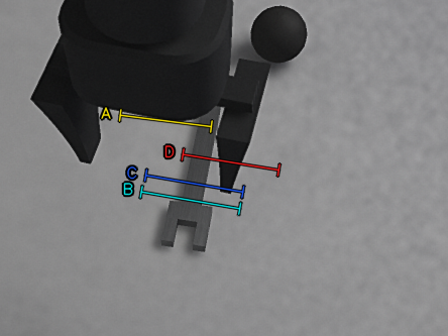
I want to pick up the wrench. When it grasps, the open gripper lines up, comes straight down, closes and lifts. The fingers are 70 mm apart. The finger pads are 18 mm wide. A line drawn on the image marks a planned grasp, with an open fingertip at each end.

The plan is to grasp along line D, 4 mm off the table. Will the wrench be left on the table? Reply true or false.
false
